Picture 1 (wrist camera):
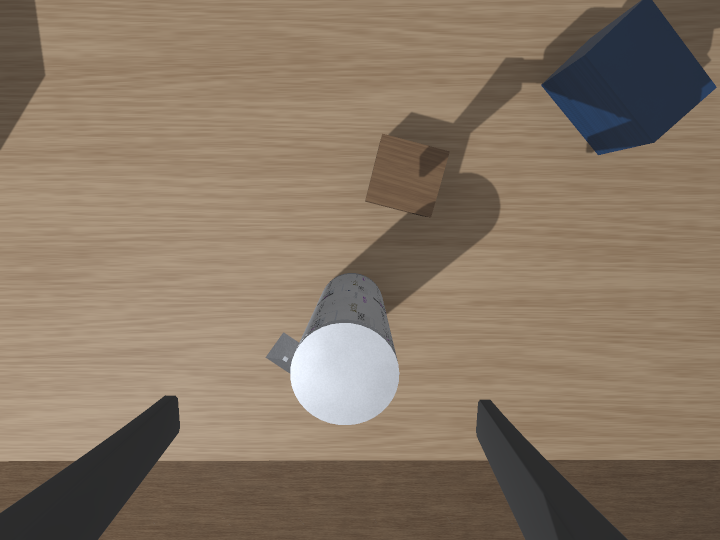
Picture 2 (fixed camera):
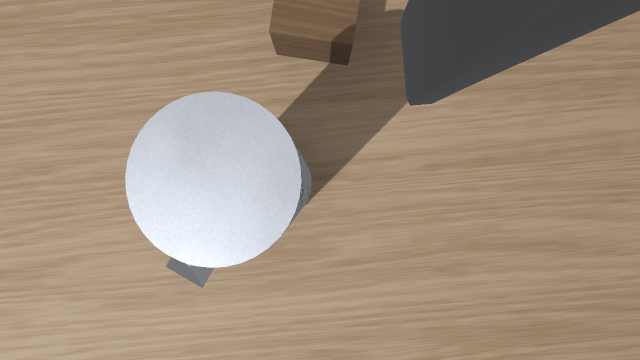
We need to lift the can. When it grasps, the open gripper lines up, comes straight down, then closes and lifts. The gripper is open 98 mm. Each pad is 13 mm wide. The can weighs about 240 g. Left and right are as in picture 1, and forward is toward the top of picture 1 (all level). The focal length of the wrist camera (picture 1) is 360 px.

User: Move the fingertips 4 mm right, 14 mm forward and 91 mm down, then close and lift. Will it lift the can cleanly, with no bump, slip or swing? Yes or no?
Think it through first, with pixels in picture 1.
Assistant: Open fingertips: [262, 301] and [433, 303]
Their height above the table: 98 mm
Way in: clear.
The fingers overlap it by 36 mm from their tips.
They meet a corner or a slope.
That's too steep for friction to hold.
Answer: No
